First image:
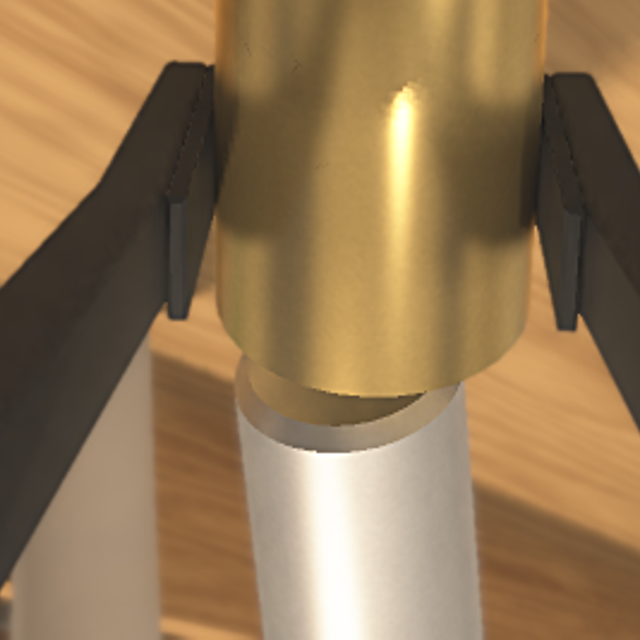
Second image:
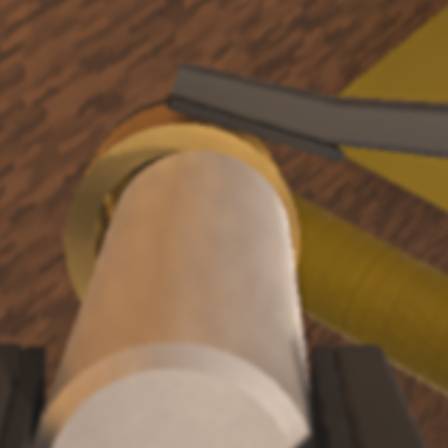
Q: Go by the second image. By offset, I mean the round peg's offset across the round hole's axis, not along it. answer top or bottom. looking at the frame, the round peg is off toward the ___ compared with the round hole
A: top
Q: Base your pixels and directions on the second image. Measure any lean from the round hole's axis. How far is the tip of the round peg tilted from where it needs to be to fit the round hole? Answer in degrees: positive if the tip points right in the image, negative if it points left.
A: +2°
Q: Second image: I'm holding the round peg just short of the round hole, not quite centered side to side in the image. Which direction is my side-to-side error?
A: Rightward.
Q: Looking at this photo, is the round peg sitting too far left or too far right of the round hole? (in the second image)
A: It's sitting too far right.
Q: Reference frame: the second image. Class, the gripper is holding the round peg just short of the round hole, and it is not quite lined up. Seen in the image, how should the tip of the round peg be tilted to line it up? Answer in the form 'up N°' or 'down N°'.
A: down 5°
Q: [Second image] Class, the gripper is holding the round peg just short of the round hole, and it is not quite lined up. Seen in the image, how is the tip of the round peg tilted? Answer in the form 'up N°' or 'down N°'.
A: up 5°
